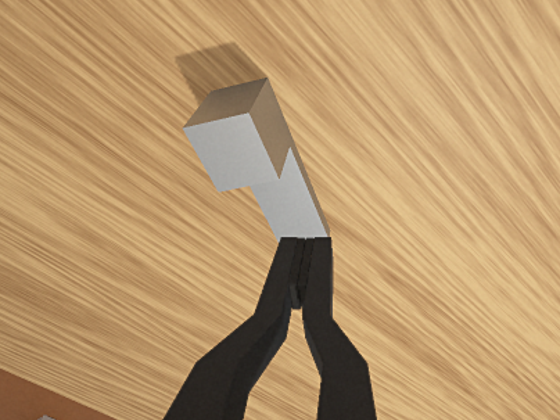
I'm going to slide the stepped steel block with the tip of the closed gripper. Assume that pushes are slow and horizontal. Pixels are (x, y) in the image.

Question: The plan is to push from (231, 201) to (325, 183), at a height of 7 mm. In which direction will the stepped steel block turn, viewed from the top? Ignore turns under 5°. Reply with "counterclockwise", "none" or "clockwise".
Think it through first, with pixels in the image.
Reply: In the image, it goes mostly right.
The center of mass is at (258, 155). Projected to the push's height, it's at (262, 146).
The push's line passes below the center of mass.
Pushing right, below the center of mass, turns it counterclockwise.
Answer: counterclockwise
